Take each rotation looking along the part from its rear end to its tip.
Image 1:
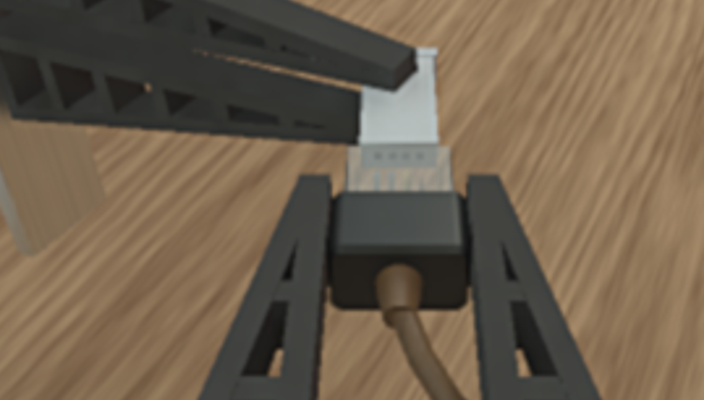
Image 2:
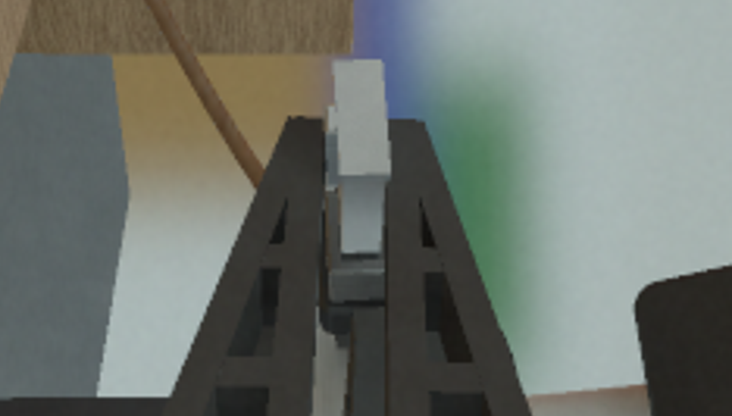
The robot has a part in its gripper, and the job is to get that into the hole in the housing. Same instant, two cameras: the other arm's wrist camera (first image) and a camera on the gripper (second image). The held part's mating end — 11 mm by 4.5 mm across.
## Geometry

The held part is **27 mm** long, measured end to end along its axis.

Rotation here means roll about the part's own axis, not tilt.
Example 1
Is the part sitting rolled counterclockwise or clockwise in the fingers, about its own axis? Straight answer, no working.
Counterclockwise
